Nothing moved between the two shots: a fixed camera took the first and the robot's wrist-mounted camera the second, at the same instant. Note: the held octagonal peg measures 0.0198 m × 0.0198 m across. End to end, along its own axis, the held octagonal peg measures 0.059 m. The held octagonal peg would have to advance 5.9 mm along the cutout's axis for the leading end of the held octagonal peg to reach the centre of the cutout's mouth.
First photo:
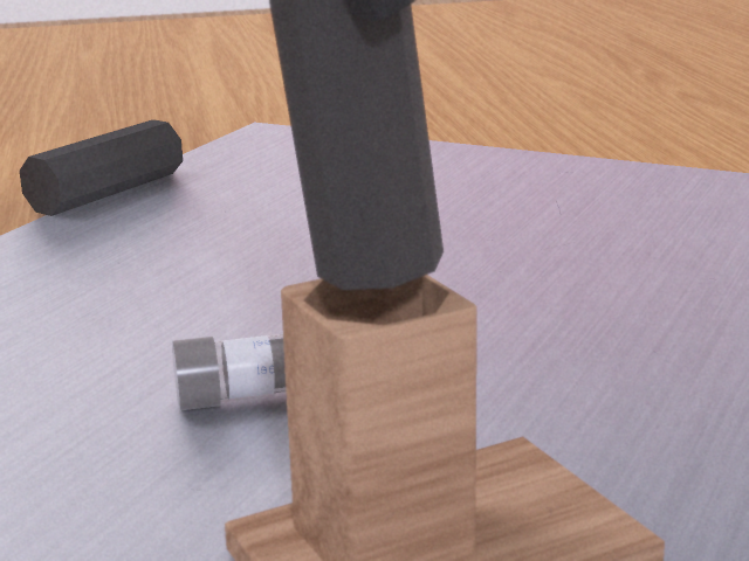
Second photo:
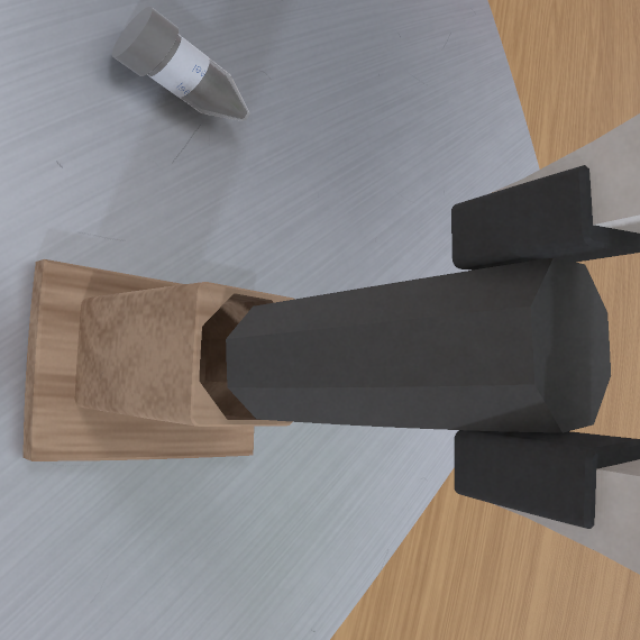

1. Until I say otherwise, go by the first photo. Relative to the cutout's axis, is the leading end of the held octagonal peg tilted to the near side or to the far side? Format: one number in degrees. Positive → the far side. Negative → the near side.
+1
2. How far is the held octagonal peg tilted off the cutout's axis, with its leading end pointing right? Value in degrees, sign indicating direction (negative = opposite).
+7
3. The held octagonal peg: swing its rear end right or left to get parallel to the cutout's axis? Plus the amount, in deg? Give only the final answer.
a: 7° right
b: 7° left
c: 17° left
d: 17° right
a
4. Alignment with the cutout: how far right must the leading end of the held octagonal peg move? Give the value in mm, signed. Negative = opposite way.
-1
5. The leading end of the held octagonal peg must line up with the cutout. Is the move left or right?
left
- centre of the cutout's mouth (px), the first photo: (376, 296)
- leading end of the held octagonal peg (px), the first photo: (380, 264)
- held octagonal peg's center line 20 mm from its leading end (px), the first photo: (363, 148)
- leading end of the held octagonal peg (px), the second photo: (273, 362)
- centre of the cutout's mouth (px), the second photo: (249, 358)
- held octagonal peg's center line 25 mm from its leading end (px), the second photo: (372, 357)
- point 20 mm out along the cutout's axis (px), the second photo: (330, 358)
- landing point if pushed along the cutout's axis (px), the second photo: (251, 362)
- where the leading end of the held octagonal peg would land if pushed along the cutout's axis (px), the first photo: (381, 297)
